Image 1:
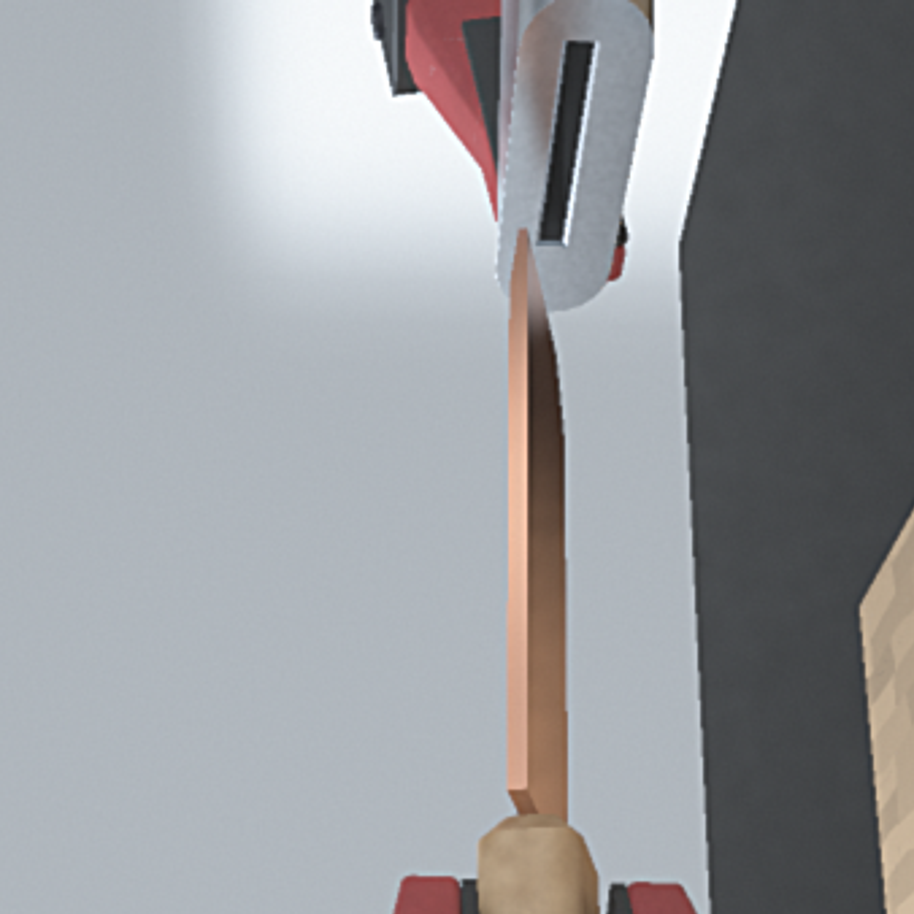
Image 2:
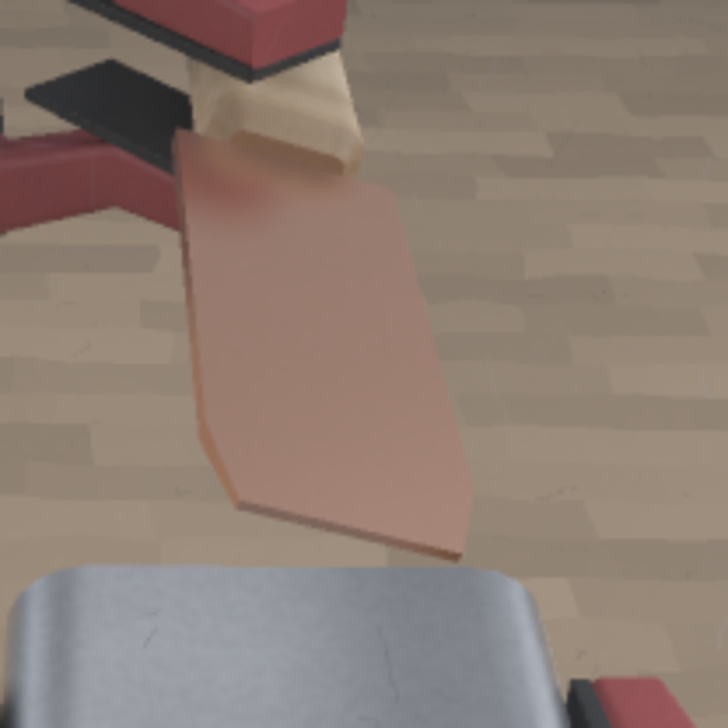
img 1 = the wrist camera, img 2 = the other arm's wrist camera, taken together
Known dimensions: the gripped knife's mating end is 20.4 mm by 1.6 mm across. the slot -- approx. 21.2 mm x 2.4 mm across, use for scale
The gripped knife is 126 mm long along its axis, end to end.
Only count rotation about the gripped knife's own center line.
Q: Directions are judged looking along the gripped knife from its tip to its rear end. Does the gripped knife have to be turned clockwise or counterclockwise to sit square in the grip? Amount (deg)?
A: Counterclockwise, 16°

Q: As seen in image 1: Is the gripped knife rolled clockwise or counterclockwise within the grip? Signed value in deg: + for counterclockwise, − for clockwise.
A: 16
